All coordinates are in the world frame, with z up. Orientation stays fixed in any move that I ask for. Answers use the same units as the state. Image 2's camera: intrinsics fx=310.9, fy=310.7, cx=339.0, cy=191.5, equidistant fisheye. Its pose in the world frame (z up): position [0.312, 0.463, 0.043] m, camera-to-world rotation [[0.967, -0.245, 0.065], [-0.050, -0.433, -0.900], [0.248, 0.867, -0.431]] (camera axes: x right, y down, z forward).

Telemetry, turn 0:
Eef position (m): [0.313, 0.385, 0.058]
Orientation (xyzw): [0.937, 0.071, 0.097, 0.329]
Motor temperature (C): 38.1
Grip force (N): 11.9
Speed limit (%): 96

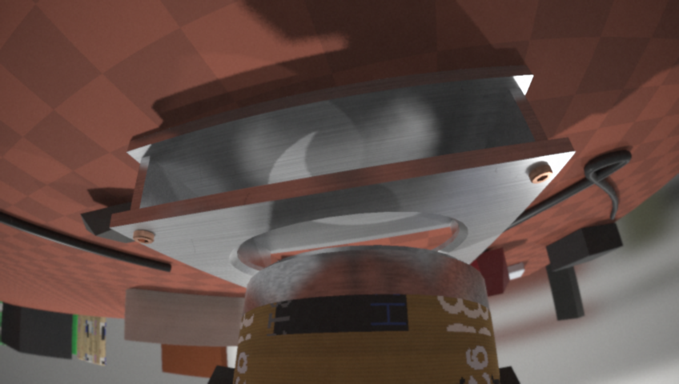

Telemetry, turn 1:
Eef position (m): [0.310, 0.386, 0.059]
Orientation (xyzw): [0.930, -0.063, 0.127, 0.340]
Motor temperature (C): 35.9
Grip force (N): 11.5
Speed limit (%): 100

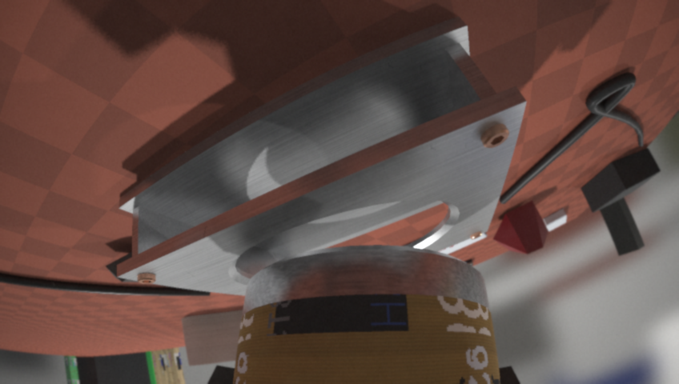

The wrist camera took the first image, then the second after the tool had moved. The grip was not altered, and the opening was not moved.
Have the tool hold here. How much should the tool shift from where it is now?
[0.000, 0.000, 0.000]

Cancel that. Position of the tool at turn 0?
[0.313, 0.385, 0.058]
